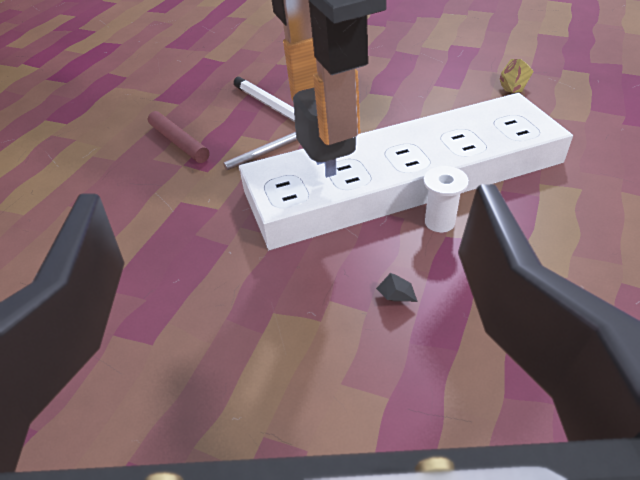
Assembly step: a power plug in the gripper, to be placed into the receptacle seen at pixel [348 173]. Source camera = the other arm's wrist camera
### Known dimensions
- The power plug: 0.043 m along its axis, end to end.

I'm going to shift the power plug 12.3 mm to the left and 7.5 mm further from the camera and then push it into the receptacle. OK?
No. That move goes the wrong way. Roll the power plug 2° clockwise, as seen from its rear end. Move the power plug 12.3 mm to the right and 7.5 mm further from the camera. Then push it straight in.
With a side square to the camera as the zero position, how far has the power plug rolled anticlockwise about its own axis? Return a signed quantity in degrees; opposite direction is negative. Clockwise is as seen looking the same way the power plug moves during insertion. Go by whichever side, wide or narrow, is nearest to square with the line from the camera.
22
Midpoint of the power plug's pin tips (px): (326, 169)
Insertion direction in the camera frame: [0.05, 0.69, 0.72]
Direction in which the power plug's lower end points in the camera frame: [0.02, 0.70, 0.72]
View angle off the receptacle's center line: 52°
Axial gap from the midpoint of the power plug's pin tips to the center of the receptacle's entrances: 9.5 mm
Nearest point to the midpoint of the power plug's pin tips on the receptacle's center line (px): (347, 160)
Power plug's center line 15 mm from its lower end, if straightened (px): (324, 147)
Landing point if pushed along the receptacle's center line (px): (327, 183)
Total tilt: 2°
